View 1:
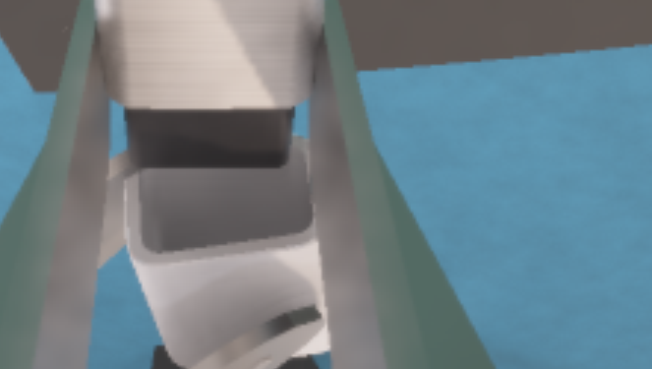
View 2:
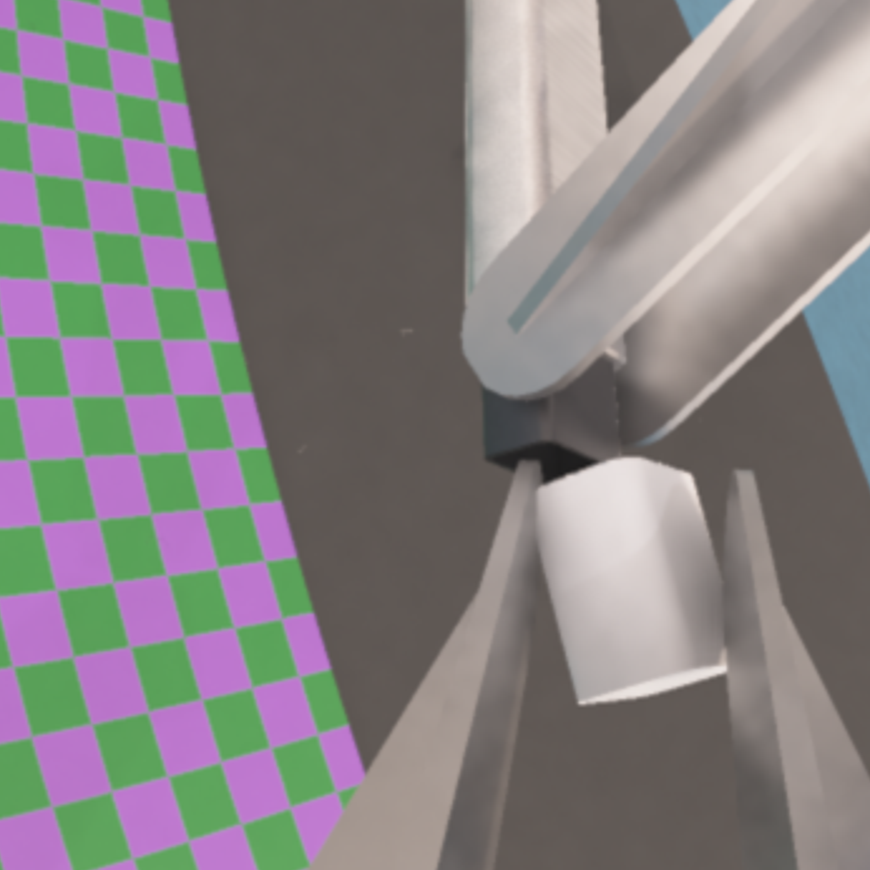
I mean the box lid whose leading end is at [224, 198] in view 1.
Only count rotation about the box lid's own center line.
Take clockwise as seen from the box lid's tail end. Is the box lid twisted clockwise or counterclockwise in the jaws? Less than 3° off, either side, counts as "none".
counterclockwise
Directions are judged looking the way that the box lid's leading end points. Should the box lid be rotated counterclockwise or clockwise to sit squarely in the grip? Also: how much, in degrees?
clockwise, 26°
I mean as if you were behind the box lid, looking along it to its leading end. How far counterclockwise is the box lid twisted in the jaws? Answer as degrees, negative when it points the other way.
26
